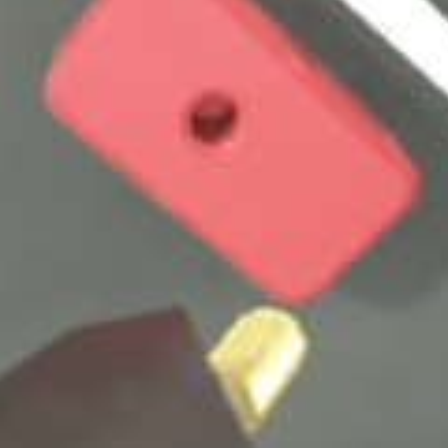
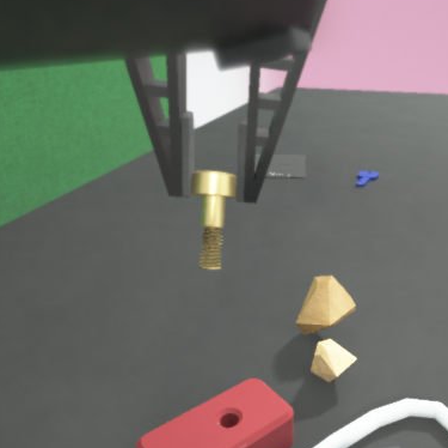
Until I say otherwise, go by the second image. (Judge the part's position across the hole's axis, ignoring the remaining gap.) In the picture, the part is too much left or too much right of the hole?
Too much left
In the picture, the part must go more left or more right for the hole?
More right
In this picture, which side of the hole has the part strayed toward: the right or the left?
It has strayed toward the left.
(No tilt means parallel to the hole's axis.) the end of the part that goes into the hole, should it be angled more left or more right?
right
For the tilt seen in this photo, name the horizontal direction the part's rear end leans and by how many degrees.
Right, 8.5°
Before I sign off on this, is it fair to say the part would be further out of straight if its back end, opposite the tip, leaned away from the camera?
Yes
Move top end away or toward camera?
toward
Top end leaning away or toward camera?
away
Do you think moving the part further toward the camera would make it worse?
Yes
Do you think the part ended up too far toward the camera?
Yes
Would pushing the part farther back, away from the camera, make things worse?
No
